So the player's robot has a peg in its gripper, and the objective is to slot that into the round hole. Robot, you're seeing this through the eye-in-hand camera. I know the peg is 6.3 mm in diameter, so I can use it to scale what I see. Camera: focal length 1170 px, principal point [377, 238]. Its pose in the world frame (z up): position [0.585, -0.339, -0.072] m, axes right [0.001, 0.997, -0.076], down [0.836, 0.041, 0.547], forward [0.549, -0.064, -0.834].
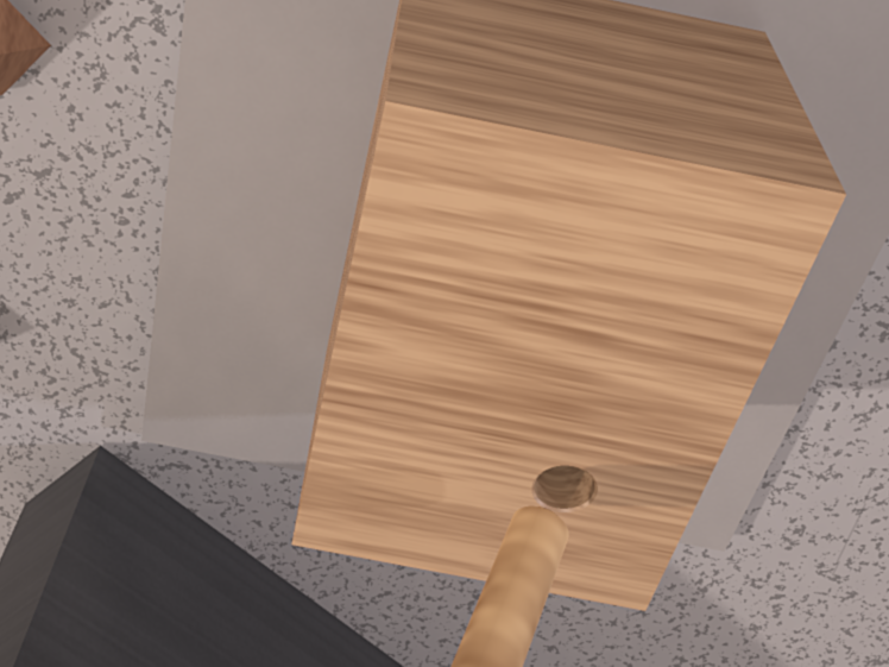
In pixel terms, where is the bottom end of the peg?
[542, 521]
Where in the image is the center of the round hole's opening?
[564, 489]
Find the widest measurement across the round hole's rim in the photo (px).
61 px
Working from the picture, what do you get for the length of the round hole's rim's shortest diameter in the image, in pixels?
43 px
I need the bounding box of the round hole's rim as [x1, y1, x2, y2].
[534, 467, 594, 510]
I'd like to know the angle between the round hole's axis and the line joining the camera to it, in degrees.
45 degrees
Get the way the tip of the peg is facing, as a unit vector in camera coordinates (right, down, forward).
[0.38, -0.54, 0.75]
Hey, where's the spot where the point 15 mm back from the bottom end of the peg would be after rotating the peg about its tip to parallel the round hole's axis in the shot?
[548, 637]
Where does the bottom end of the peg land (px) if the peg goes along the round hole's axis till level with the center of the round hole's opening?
[540, 485]
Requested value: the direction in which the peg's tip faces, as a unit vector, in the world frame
[-0.04, 0.31, -0.95]
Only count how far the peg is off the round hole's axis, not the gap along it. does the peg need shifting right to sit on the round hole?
yes
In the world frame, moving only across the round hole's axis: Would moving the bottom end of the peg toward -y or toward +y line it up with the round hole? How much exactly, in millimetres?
+y, 2.7 mm
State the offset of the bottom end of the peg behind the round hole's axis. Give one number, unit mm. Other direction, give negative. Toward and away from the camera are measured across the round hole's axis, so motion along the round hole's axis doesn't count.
-0.8
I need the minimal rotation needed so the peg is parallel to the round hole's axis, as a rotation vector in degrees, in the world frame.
[-18, -2, 0]
